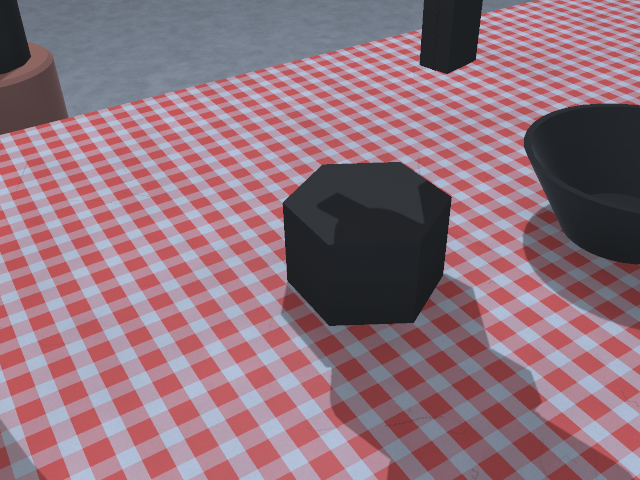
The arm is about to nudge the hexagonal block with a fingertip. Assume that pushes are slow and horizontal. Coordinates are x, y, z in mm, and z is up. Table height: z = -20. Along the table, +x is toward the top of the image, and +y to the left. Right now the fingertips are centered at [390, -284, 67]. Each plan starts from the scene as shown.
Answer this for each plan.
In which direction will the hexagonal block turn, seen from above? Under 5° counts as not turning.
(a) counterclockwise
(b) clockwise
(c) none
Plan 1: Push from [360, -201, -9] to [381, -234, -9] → b
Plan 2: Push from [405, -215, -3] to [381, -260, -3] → b
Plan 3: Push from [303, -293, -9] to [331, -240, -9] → b
